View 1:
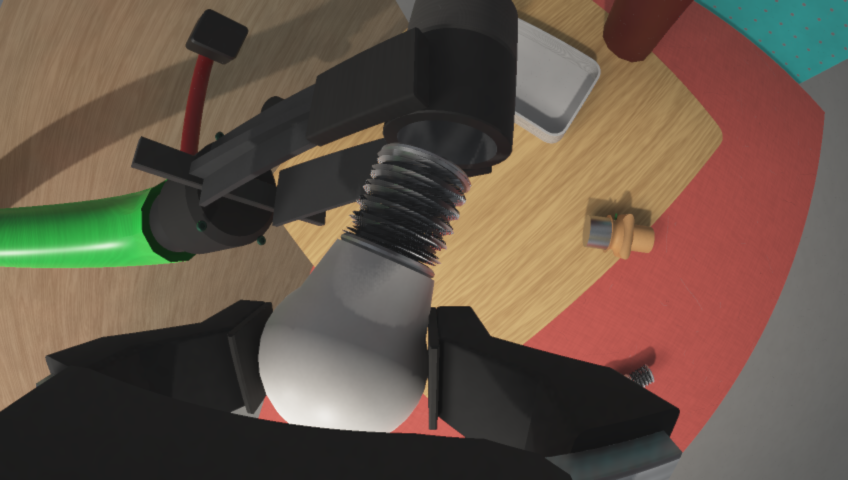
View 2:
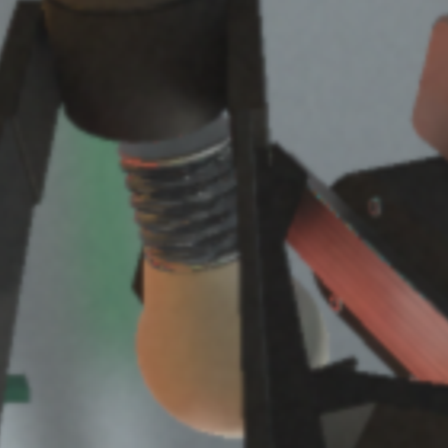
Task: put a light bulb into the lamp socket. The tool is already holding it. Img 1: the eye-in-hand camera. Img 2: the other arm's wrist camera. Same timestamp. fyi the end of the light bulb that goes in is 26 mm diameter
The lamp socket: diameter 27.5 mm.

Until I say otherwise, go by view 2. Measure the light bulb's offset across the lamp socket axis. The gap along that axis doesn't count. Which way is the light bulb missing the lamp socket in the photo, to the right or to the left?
It's missing it to the right.
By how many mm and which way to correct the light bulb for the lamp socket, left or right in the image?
4.1 mm left
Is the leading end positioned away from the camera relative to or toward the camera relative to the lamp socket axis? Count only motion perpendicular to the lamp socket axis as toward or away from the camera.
toward
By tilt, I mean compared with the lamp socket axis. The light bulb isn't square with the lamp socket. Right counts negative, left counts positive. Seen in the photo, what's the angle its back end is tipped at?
-5°
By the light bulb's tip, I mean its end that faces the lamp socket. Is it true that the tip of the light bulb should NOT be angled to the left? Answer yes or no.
yes
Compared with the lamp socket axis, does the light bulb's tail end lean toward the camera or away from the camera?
toward
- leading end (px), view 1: [426, 167]
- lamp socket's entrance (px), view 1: [446, 145]
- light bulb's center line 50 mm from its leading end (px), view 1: [348, 348]
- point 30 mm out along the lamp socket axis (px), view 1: [430, 253]
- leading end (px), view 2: [175, 134]
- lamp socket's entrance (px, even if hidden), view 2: [149, 96]
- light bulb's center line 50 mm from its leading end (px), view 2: [228, 333]
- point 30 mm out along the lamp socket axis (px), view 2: [167, 210]
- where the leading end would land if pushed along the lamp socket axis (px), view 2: [170, 100]
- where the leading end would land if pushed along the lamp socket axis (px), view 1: [431, 138]
